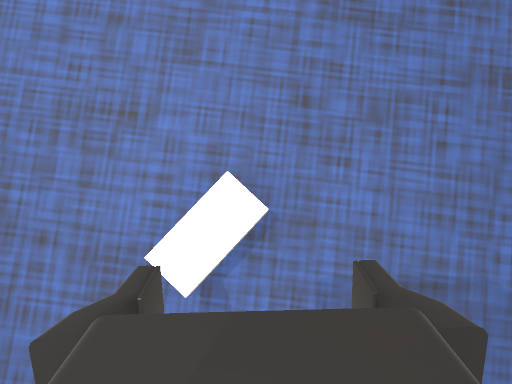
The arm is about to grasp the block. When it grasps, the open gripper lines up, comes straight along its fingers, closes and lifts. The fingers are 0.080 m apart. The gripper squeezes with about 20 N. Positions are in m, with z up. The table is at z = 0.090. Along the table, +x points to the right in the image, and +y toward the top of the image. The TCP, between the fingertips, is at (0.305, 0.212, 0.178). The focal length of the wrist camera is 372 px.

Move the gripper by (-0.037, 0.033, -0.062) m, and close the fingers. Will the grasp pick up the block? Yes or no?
No

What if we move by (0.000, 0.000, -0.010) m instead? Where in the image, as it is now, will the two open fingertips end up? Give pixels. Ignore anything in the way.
(168, 285) and (346, 280)

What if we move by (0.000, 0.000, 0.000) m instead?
(162, 289) and (352, 284)

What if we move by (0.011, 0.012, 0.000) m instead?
(189, 259) and (377, 254)
